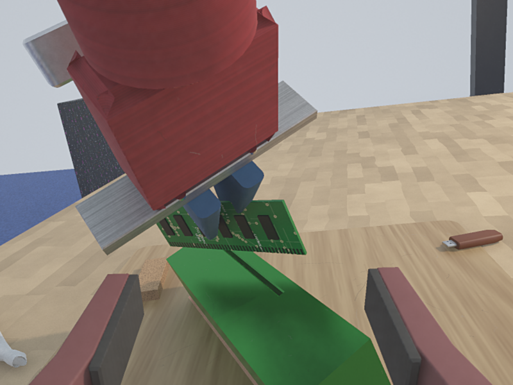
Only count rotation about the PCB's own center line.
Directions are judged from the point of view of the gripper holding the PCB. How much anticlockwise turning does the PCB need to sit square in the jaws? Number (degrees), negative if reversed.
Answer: -29.1

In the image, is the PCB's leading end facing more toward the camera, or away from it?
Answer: away
